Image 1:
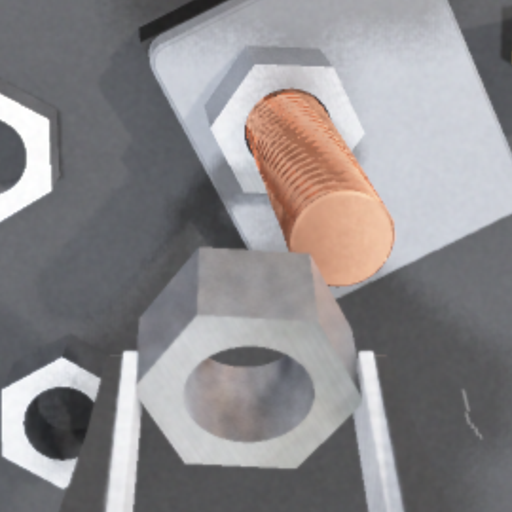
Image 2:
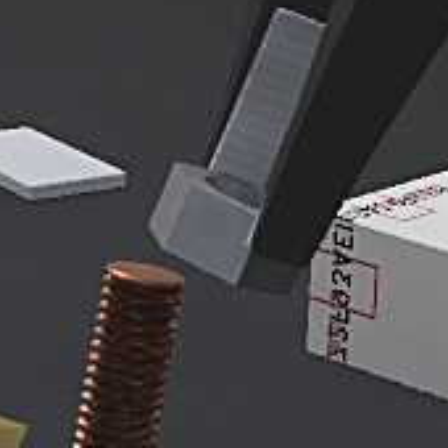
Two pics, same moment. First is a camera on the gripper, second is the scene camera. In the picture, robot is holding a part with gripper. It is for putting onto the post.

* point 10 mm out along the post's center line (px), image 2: x=154, y=220
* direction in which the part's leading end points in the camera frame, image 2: [-0.38, 0.92, 0.11]
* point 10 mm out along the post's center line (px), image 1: x=359, y=273
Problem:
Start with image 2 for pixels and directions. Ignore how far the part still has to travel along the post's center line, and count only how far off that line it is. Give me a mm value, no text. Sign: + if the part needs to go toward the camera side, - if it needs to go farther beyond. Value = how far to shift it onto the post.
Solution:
-11.4
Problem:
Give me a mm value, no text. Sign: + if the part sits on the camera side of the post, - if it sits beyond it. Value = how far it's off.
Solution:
11.4
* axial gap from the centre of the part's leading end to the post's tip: 6.7 mm
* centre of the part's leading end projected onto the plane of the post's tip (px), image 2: x=211, y=296
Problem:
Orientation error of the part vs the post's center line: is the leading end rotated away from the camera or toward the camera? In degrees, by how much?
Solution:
away, 2 degrees
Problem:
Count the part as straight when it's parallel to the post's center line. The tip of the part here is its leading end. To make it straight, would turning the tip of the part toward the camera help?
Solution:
Yes
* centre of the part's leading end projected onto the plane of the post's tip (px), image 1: x=240, y=298
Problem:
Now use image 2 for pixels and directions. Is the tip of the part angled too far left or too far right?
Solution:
Too far left
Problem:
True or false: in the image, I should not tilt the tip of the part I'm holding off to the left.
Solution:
True
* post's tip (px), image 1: x=343, y=240
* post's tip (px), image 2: x=145, y=271
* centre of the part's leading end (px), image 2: x=217, y=261
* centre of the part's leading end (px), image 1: x=246, y=322
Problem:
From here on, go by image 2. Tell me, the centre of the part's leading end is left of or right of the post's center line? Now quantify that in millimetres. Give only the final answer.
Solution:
right, 12.9 mm
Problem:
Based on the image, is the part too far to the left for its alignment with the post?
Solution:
No
